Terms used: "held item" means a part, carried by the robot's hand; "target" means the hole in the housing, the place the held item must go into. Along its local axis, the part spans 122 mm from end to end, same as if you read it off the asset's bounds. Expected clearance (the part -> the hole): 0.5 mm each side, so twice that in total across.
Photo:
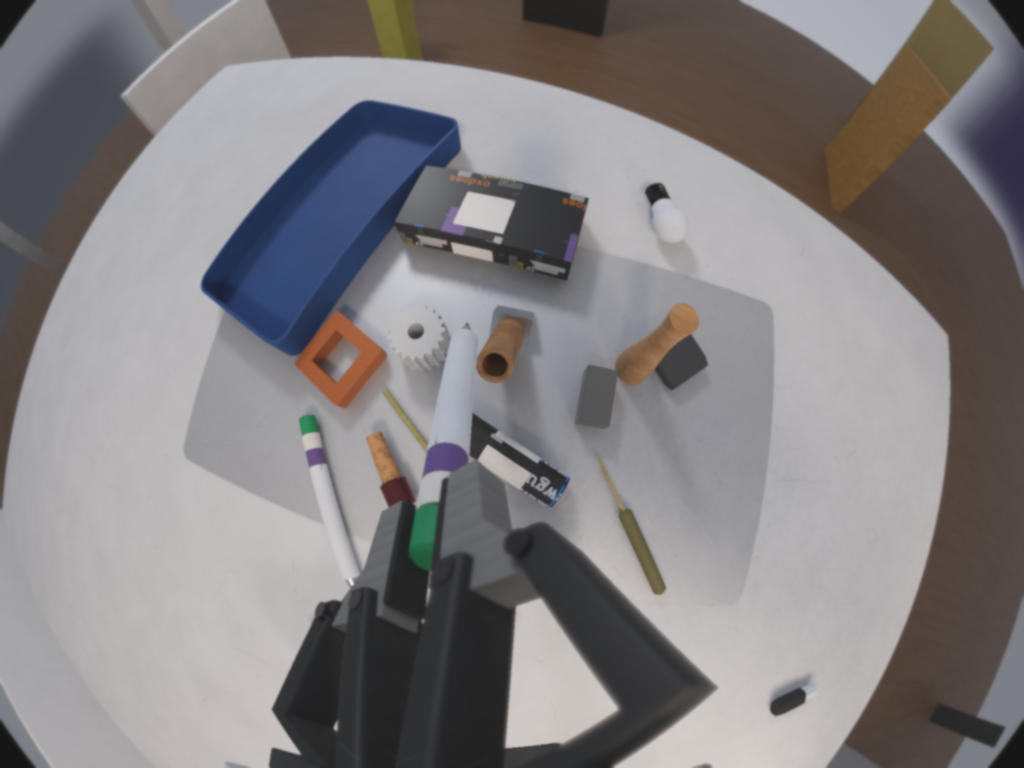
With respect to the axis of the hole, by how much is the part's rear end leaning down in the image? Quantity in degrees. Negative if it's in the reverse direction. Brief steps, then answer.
Leading end at [467, 323]
50 mm back along its center line: [458, 380]
If it were straight, that would be at [431, 366]
The difference has a component of 14.0 px down in the image
At about 2.57 px/mm, that's 14.0 / 2.57 = 5.4 mm
Its rear end leans asin(5.4 / 50) = 6° that way, so its leading end points up in the image
=> 6
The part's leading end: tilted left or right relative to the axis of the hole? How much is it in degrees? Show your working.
Leading end at [467, 323]
50 mm back along its center line: [458, 380]
If it were straight, that would be at [431, 366]
The difference has a component of 24.6 px right
At about 2.68 px/mm, that's 24.6 / 2.68 = 9.2 mm
Its rear end leans asin(9.2 / 50) = 11° that way, so its leading end points left
=> Left, 11 degrees
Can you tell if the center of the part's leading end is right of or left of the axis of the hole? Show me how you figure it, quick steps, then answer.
Leading end at [467, 323], hole at [494, 366]
Gap along the axis ≈ 0.3 mm
Pushed straight in, it lands at [467, 323]
Its miss has a component of 25.4 px left
Scale that way ≈ 2.04 px/mm
Offset = 25.4 / 2.04 = 12.5 mm
=> Left
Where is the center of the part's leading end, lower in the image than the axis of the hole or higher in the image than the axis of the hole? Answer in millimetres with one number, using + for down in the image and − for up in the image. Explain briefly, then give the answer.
Leading end at [467, 323], hole at [494, 366]
Gap along the axis ≈ 0.3 mm
Pushed straight in, it lands at [467, 323]
Its miss has a component of 41.4 px up in the image
Scale that way ≈ 1.96 px/mm
Offset = 41.4 / 1.96 = 21.1 mm
=> -21.1
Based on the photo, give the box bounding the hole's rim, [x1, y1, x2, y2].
[481, 354, 507, 377]
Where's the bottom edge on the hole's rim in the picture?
[494, 377]
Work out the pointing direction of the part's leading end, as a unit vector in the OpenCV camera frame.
[-0.04, -0.54, 0.84]
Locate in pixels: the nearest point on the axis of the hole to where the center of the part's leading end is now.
[494, 366]
